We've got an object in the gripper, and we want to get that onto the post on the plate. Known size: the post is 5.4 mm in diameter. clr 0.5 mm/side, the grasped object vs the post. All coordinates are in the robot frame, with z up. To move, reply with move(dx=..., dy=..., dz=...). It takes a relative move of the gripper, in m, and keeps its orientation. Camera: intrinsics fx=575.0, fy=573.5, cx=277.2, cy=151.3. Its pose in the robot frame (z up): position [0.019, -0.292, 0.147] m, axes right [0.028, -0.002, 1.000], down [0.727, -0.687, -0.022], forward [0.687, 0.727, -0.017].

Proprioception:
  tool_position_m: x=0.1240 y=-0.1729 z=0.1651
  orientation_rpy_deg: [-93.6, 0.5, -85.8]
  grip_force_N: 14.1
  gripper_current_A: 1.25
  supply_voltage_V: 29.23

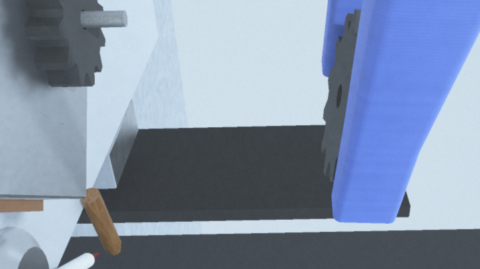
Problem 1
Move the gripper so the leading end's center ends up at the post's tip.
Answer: move(dx=0.0043, dy=0.0494, dz=-0.0659)
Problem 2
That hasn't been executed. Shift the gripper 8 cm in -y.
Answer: move(dx=0.0000, dy=-0.0800, dz=0.0000)
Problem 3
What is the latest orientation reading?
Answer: [-93.6, 0.5, -85.8]
